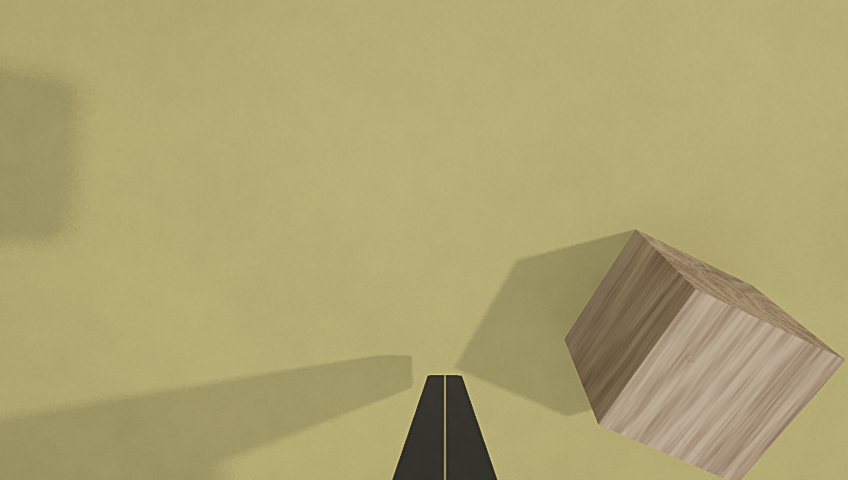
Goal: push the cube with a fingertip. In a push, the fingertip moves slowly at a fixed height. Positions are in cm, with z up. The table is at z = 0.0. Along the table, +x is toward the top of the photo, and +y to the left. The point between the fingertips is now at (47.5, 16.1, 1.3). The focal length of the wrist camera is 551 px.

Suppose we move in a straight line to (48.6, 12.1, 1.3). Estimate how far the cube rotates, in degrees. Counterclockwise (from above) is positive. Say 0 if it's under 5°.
0

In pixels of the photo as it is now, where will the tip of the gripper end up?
(622, 351)

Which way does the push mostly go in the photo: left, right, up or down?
right

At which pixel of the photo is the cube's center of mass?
(683, 348)

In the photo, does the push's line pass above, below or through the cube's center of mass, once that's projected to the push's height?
Through it
